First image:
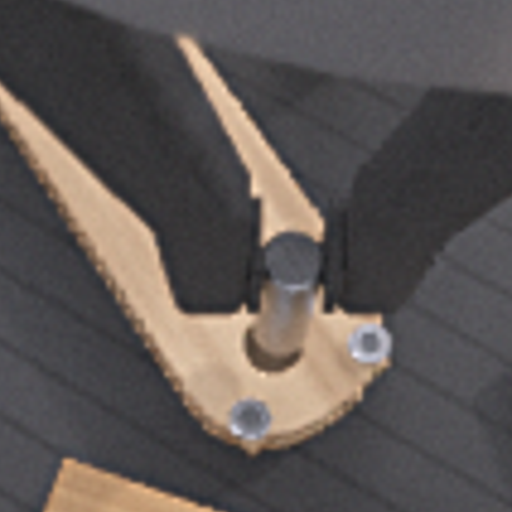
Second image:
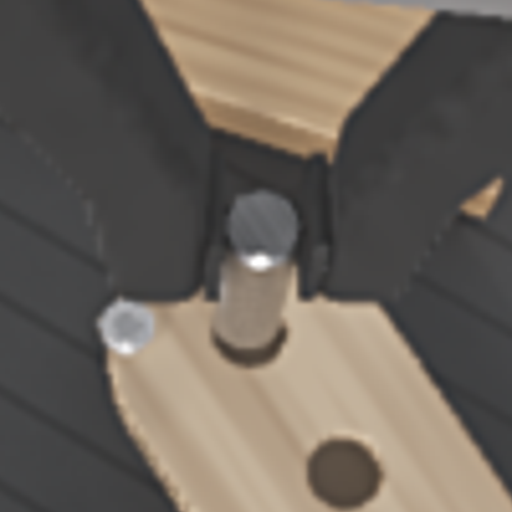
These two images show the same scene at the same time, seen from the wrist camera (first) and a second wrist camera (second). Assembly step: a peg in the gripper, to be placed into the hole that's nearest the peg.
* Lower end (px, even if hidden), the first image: [280, 329]
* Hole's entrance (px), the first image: [273, 344]
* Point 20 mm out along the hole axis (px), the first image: [280, 303]
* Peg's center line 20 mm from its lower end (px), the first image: [288, 287]
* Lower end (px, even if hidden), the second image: [246, 316]
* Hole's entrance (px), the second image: [250, 329]
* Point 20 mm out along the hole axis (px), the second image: [259, 282]
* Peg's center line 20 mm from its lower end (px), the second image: [256, 262]
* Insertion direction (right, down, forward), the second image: [0.00, 0.27, 0.96]
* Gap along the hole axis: 6.9 mm
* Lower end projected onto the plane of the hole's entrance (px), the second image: [243, 331]
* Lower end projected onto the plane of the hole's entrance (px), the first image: [278, 342]
